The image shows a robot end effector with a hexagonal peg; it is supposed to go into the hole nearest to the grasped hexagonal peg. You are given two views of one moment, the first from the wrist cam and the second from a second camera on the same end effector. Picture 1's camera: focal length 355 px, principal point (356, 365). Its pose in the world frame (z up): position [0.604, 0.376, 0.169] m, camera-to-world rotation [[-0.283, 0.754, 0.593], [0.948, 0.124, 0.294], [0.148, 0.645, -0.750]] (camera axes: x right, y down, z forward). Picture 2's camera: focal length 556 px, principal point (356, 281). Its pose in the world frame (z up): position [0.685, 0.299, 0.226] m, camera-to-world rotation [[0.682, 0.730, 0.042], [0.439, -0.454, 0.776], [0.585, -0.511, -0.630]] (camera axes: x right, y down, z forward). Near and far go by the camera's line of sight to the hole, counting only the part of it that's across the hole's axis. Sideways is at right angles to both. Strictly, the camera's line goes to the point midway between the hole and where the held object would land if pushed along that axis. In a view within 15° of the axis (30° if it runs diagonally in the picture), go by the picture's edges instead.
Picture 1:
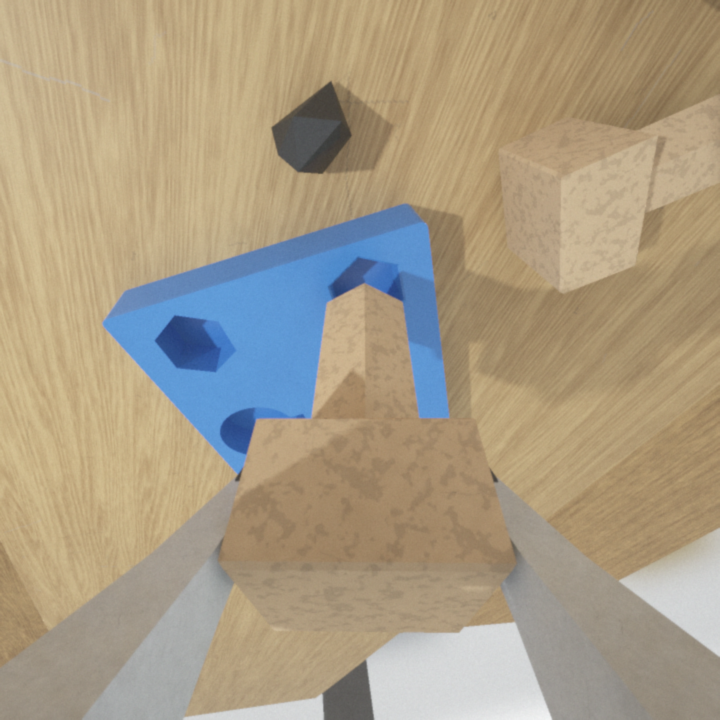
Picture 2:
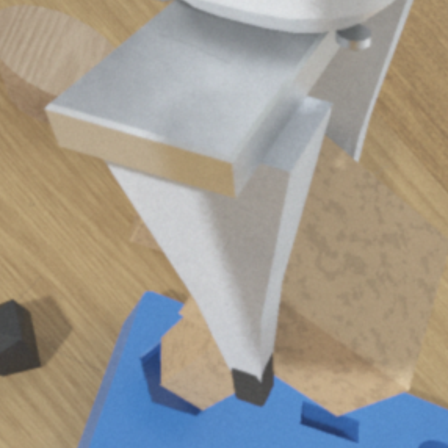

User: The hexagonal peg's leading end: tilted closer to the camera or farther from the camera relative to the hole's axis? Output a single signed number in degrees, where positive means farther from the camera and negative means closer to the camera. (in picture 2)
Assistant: 9
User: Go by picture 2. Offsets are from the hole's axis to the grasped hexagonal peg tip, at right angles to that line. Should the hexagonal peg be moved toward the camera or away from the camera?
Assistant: away from the camera
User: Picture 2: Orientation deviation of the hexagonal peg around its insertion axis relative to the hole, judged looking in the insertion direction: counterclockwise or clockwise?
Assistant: clockwise
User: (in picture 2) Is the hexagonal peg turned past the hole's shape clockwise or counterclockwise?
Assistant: clockwise
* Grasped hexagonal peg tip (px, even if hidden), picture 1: (364, 318)
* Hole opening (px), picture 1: (368, 294)
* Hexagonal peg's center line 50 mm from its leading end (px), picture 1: (365, 410)
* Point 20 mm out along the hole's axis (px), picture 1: (376, 317)
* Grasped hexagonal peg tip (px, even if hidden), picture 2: (201, 363)
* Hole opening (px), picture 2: (185, 372)
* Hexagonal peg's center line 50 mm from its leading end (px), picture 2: (261, 320)
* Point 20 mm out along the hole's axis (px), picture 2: (206, 350)
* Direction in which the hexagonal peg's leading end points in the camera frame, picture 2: [-0.58, 0.37, 0.73]
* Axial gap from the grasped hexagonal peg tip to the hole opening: 18 mm
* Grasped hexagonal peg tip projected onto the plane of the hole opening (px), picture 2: (182, 382)
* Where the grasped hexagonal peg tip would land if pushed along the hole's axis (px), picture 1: (358, 297)
